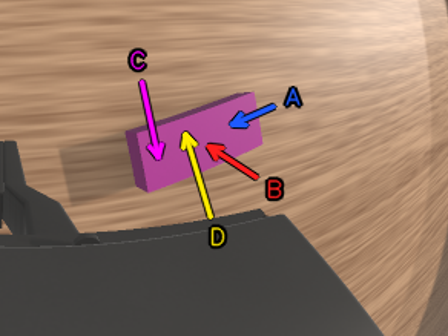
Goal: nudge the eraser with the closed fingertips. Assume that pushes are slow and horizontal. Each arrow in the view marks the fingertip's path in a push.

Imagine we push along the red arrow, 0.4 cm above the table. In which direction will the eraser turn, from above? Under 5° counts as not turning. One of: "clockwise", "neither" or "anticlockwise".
anticlockwise
